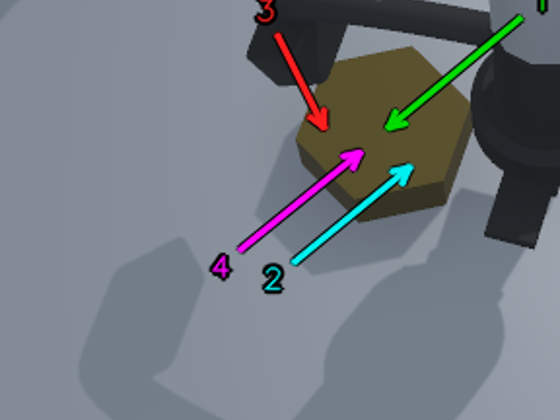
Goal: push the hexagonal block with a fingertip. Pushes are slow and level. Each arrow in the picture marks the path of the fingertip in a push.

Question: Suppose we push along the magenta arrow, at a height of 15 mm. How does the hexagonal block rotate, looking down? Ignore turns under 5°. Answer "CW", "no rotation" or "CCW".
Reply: no rotation
